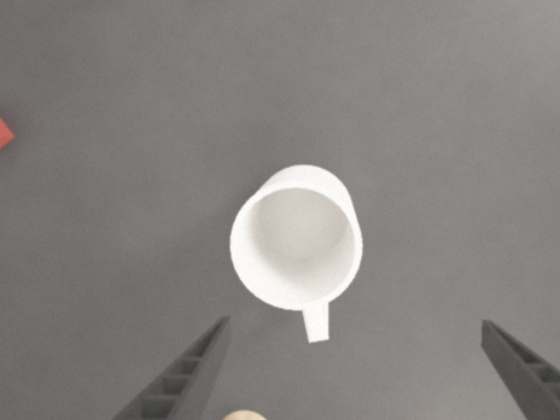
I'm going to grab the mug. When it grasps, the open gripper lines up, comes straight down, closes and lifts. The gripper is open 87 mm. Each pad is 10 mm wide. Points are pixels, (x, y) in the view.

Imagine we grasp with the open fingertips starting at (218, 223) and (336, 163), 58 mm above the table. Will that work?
No
